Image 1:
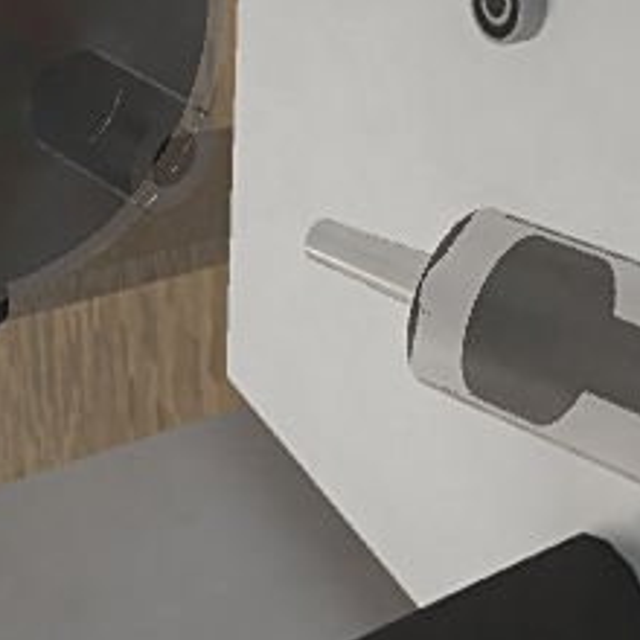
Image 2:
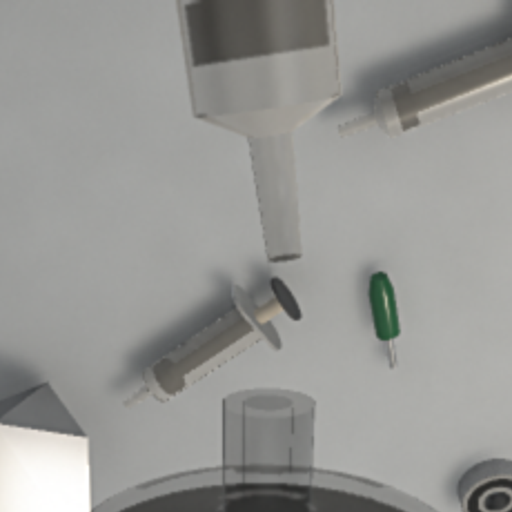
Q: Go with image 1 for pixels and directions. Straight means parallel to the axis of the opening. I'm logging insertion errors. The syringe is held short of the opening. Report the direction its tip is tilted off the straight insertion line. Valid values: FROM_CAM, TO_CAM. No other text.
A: FROM_CAM
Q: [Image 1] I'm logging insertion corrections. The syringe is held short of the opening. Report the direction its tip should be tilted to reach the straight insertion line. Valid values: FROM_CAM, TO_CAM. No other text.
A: TO_CAM
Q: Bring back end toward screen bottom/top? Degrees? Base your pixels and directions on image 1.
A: Toward screen bottom, 7°
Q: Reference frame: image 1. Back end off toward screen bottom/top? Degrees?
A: Toward screen top, 7°
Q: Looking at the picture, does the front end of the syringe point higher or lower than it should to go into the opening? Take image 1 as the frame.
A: lower
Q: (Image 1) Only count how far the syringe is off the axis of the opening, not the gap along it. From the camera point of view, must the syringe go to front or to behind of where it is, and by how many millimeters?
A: To front, 3.2 mm
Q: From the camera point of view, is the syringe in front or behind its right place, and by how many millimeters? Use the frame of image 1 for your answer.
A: Behind, 3.2 mm
